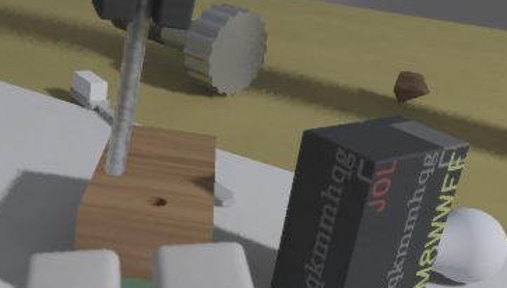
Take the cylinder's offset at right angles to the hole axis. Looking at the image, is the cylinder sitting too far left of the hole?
Yes

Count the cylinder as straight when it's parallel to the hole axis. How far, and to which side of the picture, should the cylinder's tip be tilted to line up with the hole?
3° to the right

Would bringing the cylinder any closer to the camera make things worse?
Yes

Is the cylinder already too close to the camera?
Yes
